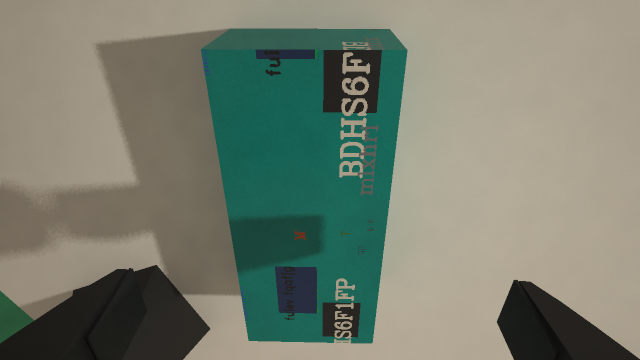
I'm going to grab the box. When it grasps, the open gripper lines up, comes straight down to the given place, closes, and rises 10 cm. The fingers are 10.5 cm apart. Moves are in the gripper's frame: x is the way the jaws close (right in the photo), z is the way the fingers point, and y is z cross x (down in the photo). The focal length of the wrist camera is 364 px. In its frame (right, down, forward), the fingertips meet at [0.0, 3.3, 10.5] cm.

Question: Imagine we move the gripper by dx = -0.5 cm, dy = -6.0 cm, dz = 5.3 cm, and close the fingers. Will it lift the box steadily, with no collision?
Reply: Yes

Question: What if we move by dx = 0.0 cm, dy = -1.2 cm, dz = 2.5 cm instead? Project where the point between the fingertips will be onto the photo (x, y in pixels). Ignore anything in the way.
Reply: [323, 209]
